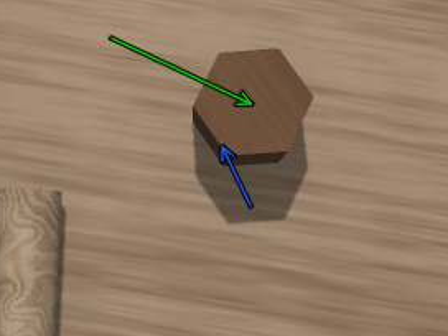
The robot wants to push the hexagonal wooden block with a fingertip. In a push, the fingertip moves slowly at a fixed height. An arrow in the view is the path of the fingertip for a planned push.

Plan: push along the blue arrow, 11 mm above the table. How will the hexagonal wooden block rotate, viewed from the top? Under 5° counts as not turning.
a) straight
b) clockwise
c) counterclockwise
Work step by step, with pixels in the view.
The push goes from (250, 206) to (222, 147).
In the view, it goes mostly up.
The center of mass is at (250, 110).
The push's line passes left of the center of mass.
Pushing up, left of the center of mass, turns it clockwise.
Answer: b
